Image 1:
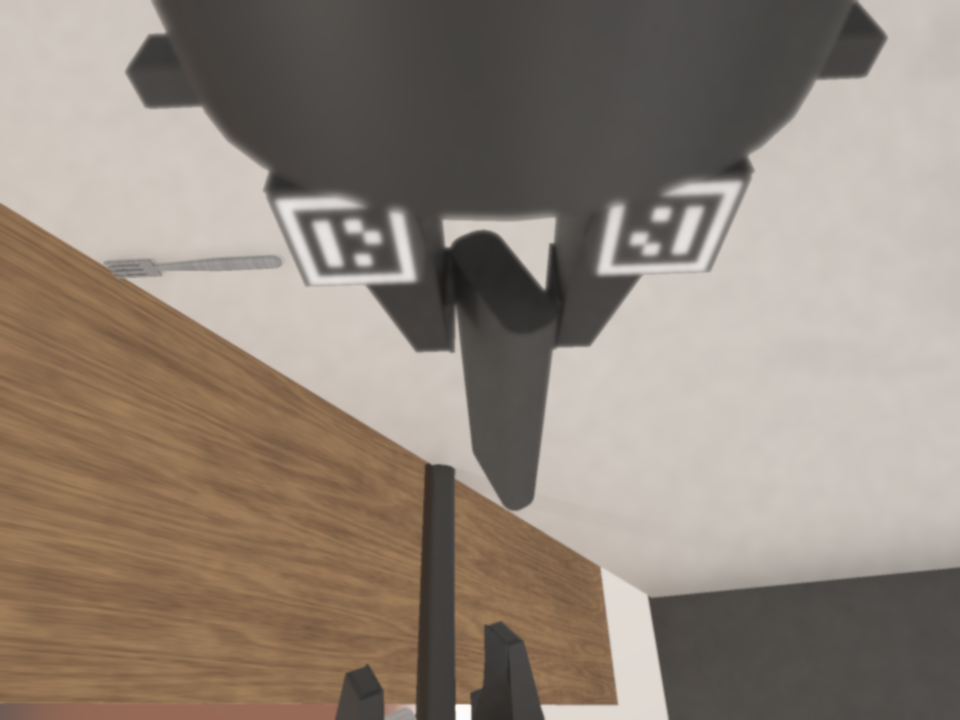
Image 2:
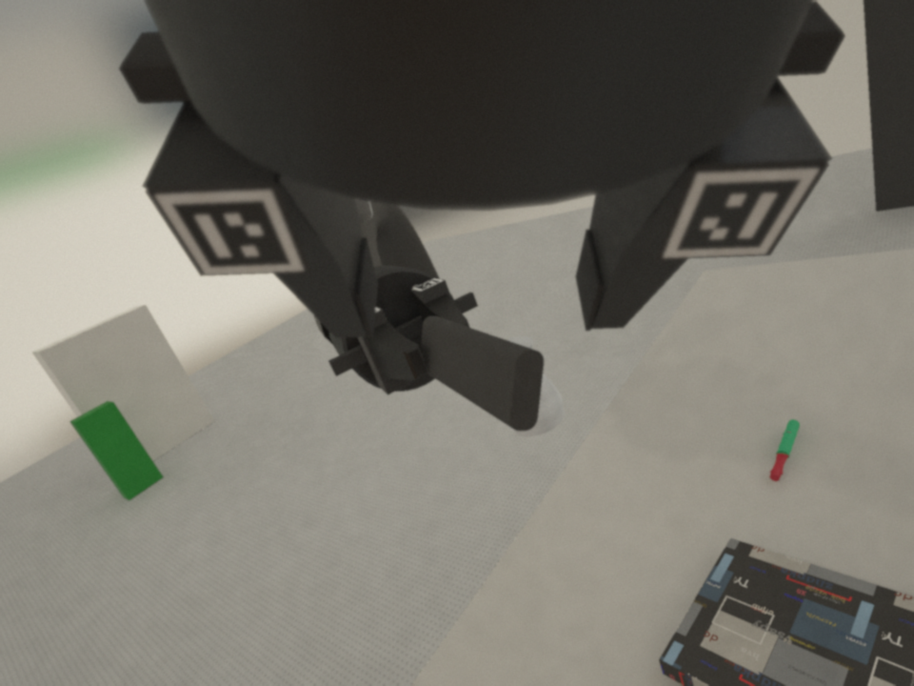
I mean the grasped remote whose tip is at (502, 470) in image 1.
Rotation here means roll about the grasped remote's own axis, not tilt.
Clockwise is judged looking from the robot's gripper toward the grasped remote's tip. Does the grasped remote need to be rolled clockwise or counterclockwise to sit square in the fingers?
clockwise
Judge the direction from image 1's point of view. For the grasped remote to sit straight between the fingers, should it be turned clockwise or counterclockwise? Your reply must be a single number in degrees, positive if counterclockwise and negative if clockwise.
-27
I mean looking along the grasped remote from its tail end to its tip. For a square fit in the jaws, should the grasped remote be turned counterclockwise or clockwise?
clockwise
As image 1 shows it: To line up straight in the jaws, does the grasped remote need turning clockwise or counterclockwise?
clockwise
